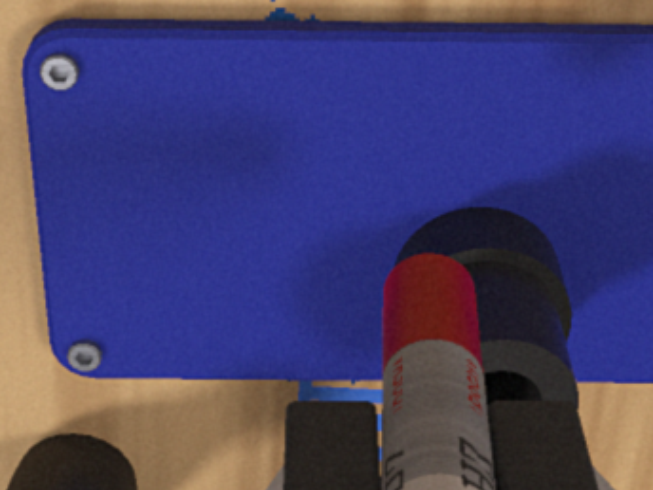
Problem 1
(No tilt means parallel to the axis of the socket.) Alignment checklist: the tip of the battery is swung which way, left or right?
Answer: right

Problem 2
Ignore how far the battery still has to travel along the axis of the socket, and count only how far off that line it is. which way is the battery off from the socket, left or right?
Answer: left

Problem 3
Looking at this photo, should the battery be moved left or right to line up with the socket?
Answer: It should be moved right.

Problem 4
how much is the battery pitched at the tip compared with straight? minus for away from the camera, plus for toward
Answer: -3°

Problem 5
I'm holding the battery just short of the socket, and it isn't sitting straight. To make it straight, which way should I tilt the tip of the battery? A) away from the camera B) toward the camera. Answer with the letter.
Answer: B

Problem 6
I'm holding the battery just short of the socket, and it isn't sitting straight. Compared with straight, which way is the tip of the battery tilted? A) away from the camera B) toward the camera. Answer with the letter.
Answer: A

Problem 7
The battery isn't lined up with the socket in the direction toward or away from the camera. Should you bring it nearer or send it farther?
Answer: Farther

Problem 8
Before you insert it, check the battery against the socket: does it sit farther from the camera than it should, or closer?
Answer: Closer

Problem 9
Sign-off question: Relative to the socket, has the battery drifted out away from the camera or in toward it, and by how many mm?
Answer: In toward the camera, 24.2 mm
